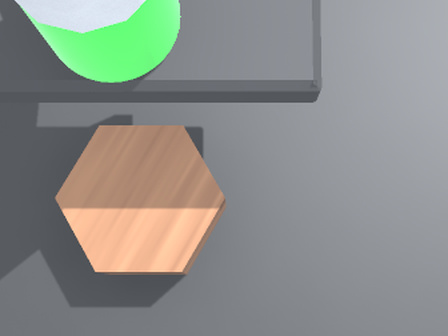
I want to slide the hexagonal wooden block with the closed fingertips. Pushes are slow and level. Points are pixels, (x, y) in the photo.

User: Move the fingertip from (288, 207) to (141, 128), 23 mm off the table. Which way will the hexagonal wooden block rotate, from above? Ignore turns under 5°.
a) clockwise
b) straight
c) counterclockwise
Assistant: c
